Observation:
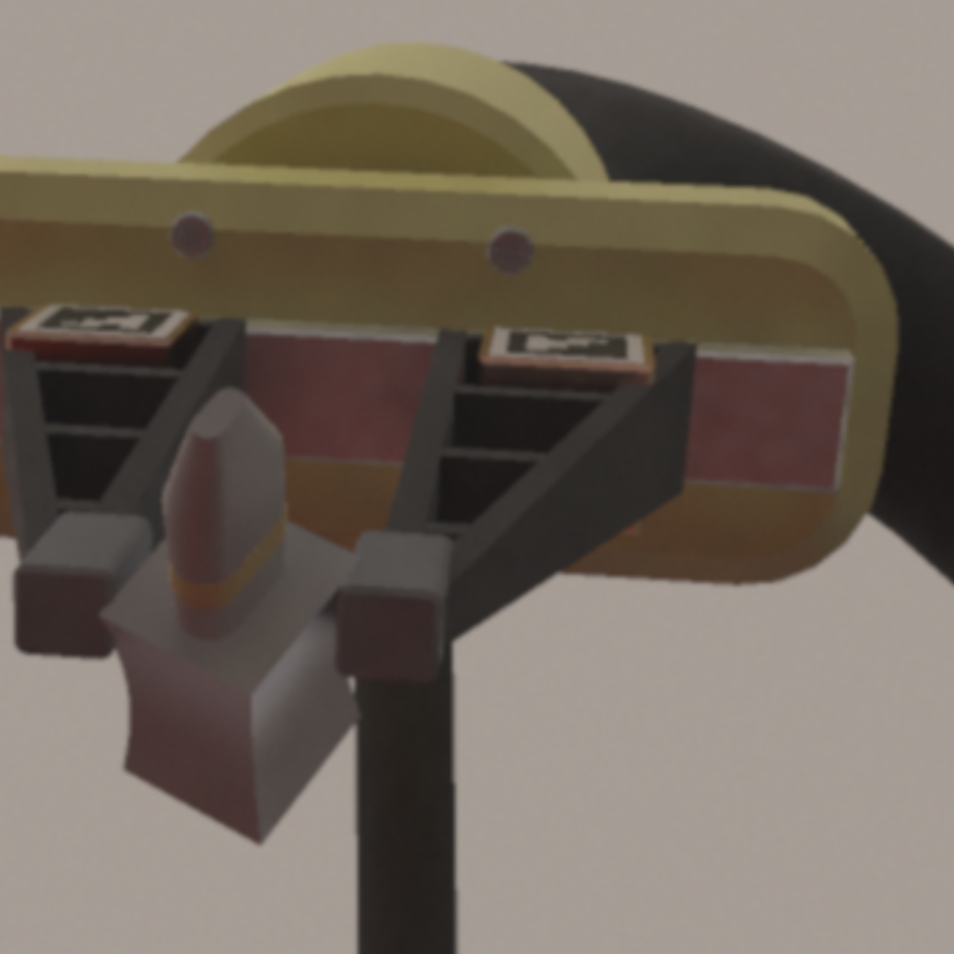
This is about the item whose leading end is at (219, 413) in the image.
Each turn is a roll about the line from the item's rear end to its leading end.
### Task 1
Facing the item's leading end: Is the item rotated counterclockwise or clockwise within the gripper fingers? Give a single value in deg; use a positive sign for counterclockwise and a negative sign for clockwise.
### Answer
-26
